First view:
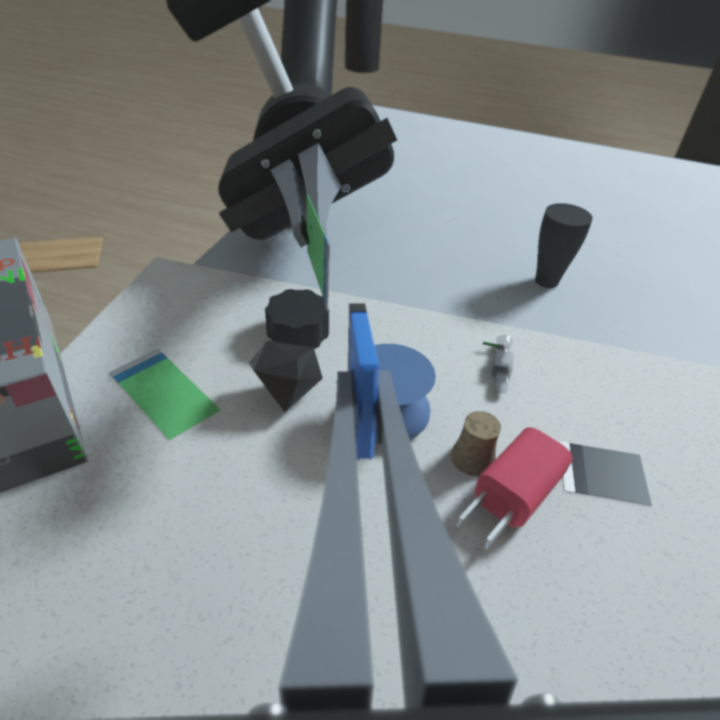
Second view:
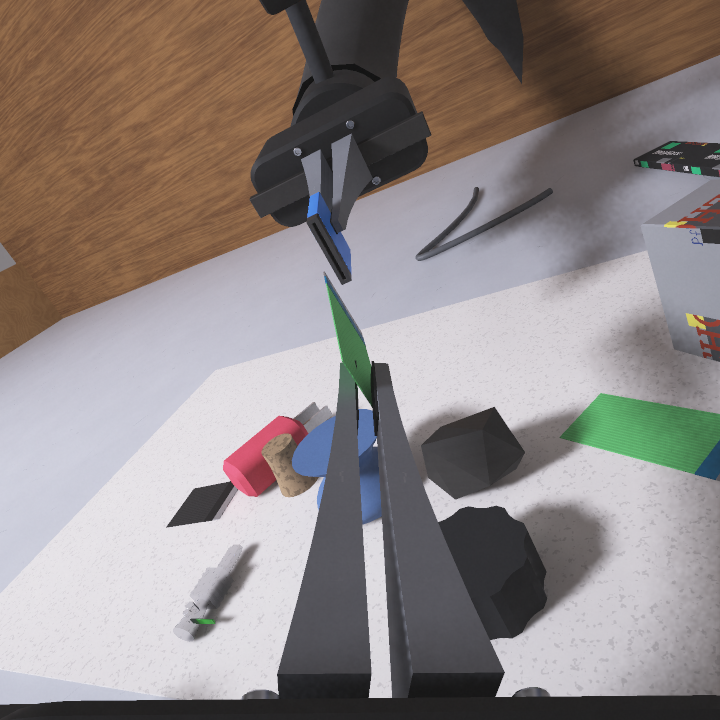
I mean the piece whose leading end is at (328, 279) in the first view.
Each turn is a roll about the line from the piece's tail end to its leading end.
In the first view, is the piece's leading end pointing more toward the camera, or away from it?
Toward

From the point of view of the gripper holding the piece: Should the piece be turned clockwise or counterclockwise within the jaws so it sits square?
Clockwise
